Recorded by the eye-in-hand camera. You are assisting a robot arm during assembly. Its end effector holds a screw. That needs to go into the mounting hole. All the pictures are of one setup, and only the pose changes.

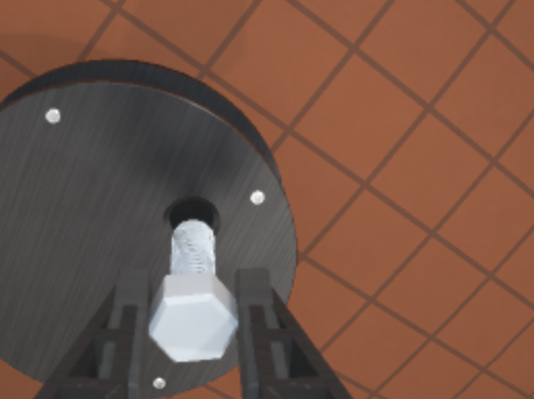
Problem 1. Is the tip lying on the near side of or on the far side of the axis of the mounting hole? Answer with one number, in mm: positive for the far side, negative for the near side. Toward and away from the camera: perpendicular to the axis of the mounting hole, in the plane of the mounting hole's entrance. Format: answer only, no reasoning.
-0.1

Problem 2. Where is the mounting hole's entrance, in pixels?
(191, 222)

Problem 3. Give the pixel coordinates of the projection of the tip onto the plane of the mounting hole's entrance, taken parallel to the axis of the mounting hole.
(193, 221)

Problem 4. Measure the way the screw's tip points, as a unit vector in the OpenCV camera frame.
[0.00, -0.28, 0.96]

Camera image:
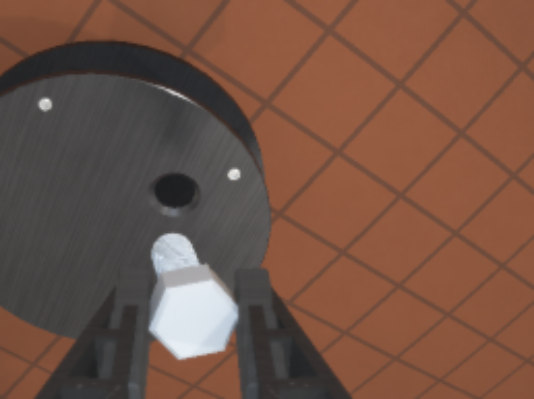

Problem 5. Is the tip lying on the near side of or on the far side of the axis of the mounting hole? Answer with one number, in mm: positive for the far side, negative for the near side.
-2.1

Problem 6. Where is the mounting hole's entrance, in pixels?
(174, 194)

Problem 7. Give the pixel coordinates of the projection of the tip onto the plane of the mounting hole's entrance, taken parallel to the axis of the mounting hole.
(174, 189)

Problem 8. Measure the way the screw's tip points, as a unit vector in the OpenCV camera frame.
[-0.15, -0.14, 0.98]

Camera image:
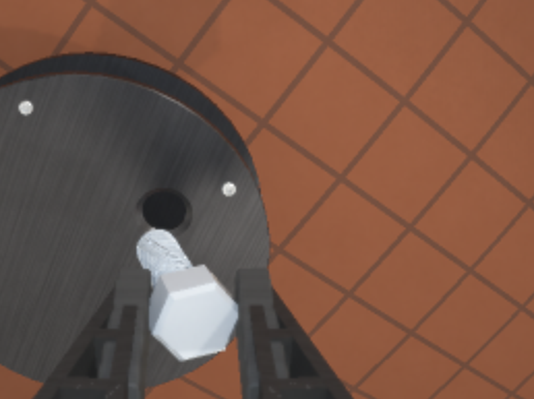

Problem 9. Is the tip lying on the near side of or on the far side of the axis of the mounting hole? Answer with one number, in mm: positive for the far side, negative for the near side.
4.5

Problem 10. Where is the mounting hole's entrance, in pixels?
(163, 213)

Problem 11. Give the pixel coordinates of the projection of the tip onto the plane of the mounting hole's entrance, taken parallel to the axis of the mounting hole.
(158, 226)

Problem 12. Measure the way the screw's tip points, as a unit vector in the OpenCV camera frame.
[-0.26, -0.18, 0.95]

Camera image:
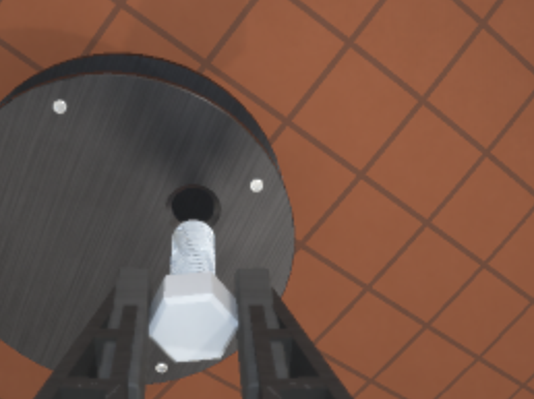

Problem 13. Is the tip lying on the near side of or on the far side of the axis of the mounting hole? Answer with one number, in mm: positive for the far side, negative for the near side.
0.0

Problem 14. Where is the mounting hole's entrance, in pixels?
(193, 209)

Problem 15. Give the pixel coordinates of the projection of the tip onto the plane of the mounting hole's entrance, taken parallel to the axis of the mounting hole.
(193, 209)

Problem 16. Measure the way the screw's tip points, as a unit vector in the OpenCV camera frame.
[0.00, -0.28, 0.96]

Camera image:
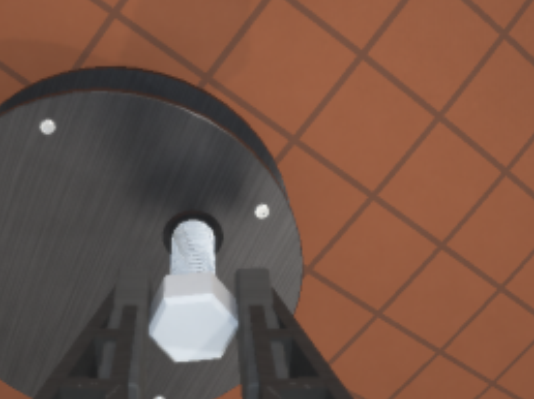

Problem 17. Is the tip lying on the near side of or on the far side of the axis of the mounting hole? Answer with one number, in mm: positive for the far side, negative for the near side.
0.0

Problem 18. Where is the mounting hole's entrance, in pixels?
(192, 237)

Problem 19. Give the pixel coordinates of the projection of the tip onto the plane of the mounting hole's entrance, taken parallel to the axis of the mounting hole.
(192, 237)

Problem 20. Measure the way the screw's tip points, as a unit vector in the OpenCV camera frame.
[0.00, -0.28, 0.96]

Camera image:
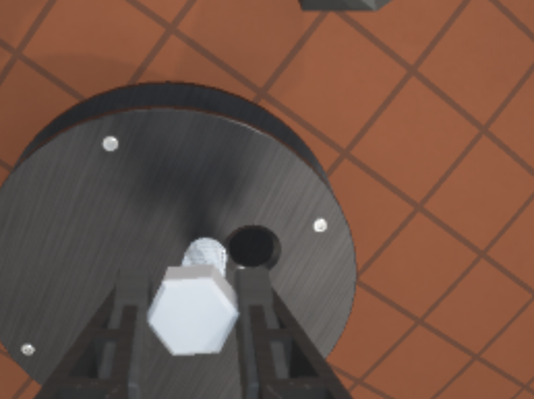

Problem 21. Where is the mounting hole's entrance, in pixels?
(251, 251)

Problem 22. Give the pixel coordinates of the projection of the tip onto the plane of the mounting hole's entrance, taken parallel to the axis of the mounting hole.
(205, 254)

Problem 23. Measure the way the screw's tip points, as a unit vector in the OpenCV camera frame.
[0.09, -0.08, 0.99]

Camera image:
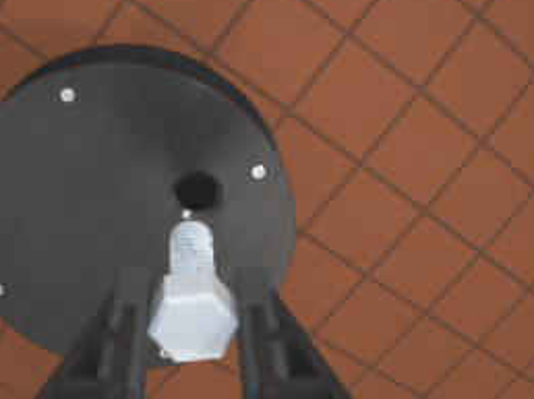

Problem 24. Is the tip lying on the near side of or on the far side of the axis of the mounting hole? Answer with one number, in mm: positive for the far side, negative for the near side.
1.6

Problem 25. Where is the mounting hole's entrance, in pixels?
(196, 195)

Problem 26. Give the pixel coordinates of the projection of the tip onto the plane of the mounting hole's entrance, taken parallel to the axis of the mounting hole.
(191, 200)

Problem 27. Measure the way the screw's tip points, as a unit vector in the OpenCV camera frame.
[-0.02, -0.28, 0.96]

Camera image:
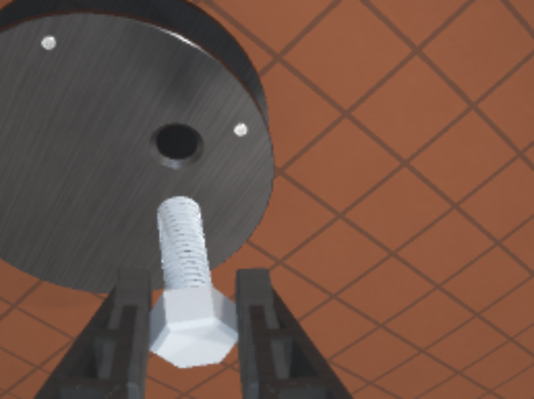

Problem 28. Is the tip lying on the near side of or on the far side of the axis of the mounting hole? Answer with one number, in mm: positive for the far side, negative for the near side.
0.0

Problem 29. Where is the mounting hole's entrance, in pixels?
(176, 146)

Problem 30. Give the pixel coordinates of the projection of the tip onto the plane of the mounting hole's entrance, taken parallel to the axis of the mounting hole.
(182, 146)

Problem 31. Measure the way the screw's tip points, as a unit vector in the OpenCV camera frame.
[-0.10, -0.57, 0.81]
